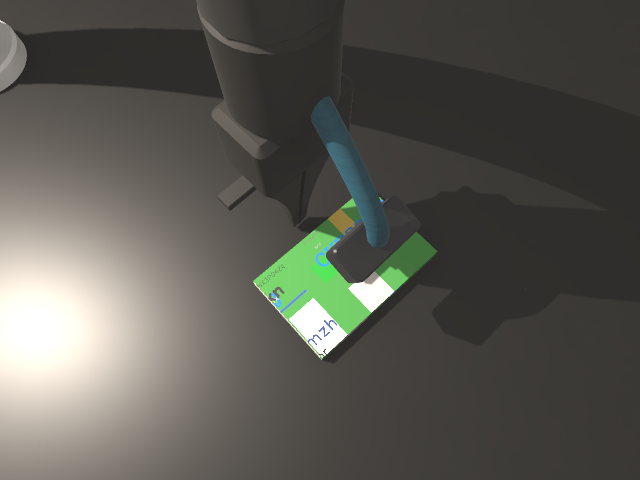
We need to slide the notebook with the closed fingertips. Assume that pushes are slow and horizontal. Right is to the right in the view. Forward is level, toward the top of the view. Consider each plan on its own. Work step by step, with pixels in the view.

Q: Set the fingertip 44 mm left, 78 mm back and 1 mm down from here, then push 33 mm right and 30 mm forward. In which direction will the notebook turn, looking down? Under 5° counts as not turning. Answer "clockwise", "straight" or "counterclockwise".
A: Center of mass: (346, 268)
Path: (242, 308) to (284, 273)
Looking along the push, its line passes 32 mm left of the center of mass.
Pushing on the left turns it clockwise.
Answer: clockwise

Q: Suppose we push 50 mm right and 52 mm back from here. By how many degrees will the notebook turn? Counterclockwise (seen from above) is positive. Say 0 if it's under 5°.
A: Center of mass: (346, 268)
Path: (298, 220) to (357, 277)
Looking along the push, its line passes 1 mm left of the center of mass.
That leaves almost no lever to turn it.
Answer: 0

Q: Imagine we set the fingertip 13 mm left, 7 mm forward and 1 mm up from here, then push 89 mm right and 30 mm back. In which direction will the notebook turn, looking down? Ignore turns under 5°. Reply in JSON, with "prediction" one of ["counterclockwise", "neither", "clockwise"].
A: Center of mass: (346, 268)
Path: (283, 213) to (386, 245)
Looking along the push, its line passes 30 mm left of the center of mass.
Pushing on the left turns it clockwise.
Answer: {"prediction": "clockwise"}

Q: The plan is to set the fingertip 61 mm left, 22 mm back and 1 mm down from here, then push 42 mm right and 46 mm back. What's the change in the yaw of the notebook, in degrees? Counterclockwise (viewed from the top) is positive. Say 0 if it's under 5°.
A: Center of mass: (346, 268)
Path: (227, 244) to (274, 297)
Looking along the push, its line passes 61 mm right of the center of mass.
Pushing on the right turns it counterclockwise.
Answer: 12

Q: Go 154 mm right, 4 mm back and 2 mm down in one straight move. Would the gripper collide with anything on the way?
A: Path of the gripper's tip: (298, 220) to (475, 225)
Height above the table: 6 mm to 4 mm
After 22 mm, a finger hits the notebook at (319, 226).
Answer: Yes

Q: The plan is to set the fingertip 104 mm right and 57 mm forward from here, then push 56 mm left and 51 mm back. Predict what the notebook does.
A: Center of mass: (346, 268)
Path: (412, 163) to (352, 213)
Looking along the push, its line passes 33 mm right of the center of mass.
Pushing on the right turns it counterclockwise.
Answer: It slides, and turns counterclockwise by about 10° (seen from above).
